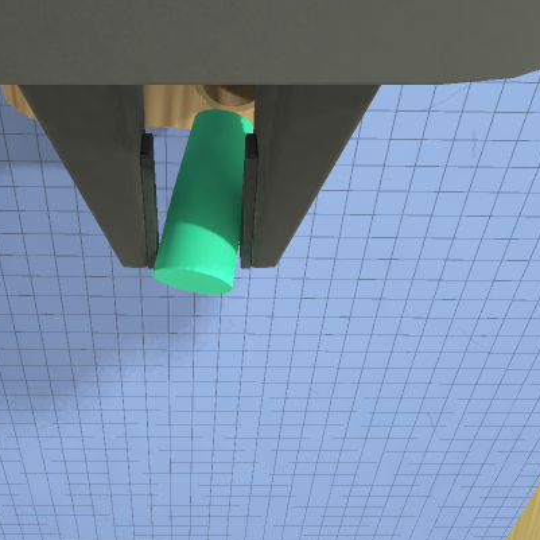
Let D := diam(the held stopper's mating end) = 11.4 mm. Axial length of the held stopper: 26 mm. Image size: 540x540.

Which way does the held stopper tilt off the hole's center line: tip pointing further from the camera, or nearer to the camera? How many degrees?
Nearer, 26°
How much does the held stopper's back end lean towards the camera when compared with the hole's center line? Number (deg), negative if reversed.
-26
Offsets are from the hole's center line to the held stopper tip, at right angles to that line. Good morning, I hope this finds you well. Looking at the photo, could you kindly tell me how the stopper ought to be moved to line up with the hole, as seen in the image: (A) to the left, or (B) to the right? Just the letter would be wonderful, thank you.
B
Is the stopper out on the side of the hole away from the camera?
No
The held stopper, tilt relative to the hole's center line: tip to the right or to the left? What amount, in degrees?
Right, 13°
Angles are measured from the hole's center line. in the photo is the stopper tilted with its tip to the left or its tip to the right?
right
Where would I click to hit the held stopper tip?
[223, 124]
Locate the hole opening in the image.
[234, 78]
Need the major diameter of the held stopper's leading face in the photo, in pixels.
60 px
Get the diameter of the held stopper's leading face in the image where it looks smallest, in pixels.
28 px
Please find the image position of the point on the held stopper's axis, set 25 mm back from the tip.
[194, 272]
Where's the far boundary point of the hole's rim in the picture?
[235, 106]
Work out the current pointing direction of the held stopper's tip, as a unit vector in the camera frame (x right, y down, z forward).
[0.19, -0.93, 0.30]
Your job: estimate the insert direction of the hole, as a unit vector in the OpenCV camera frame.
[0.00, -0.71, 0.70]
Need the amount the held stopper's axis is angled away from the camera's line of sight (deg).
62°
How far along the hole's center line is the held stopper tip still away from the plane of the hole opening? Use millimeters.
16.1 mm
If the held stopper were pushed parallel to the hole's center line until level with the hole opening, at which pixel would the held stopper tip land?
[221, 70]
